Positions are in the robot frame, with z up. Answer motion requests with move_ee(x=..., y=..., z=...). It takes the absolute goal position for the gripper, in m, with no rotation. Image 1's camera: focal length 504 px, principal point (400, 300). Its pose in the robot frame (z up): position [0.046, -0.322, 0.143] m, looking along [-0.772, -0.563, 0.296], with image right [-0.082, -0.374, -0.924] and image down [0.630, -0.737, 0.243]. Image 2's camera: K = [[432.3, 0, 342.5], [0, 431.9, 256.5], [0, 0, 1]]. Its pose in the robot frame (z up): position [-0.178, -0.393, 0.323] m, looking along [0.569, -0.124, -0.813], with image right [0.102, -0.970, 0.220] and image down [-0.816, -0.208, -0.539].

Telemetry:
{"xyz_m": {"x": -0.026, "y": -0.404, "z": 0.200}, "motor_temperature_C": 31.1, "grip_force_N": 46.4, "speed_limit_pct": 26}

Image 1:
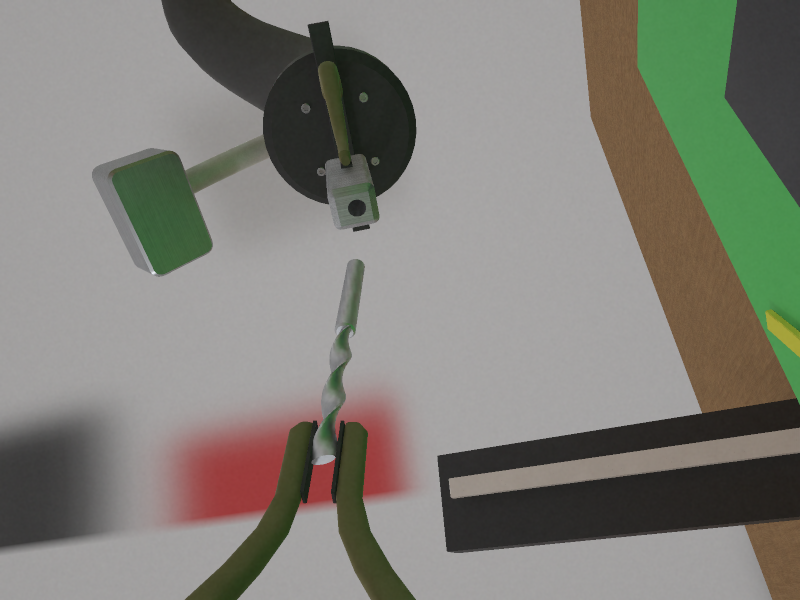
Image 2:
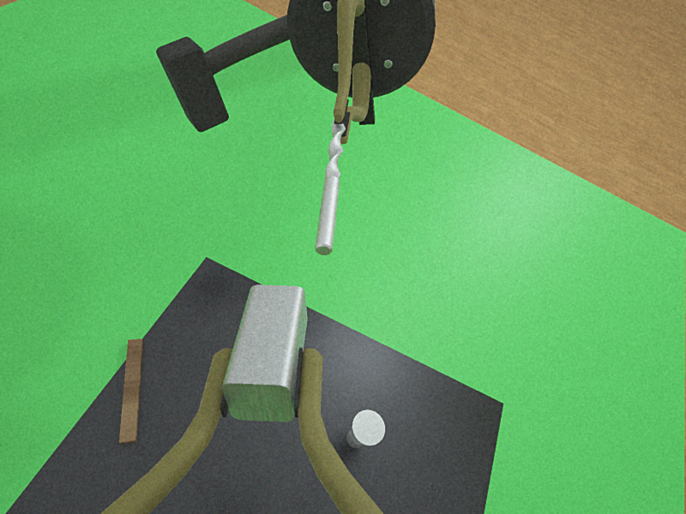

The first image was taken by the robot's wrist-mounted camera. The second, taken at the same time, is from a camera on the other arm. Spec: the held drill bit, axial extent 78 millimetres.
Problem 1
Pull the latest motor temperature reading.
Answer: 31.1 C
